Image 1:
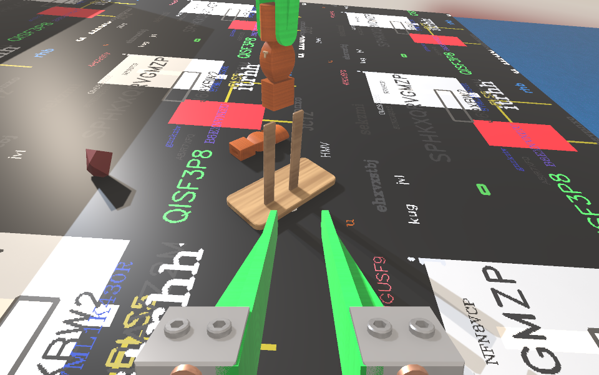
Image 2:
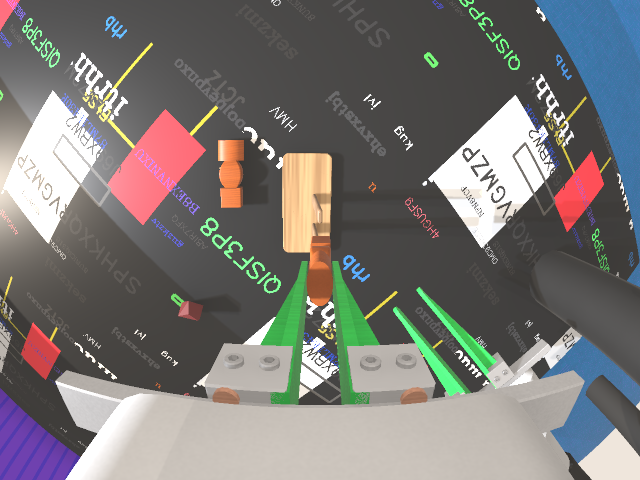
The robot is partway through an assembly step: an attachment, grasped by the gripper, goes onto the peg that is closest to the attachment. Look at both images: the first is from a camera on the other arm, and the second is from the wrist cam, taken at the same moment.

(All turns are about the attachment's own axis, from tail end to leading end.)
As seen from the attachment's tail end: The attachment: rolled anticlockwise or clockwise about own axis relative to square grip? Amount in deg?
0°
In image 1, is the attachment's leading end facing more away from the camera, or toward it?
Away
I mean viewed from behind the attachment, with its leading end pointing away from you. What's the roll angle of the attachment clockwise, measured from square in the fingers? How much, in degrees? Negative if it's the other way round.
0
